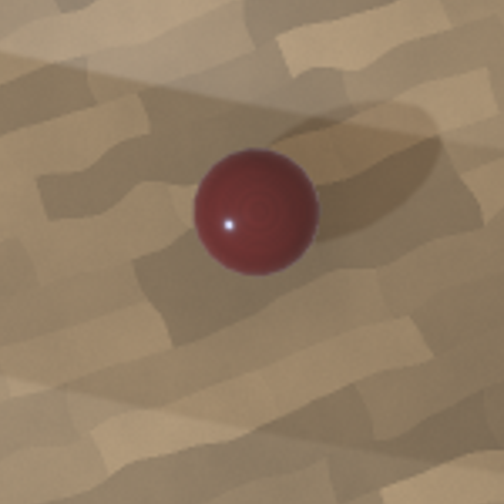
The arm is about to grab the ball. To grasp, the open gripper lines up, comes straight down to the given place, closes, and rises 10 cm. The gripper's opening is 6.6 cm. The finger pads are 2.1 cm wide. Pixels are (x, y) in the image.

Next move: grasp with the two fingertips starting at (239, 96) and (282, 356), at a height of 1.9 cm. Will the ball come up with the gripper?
Yes.
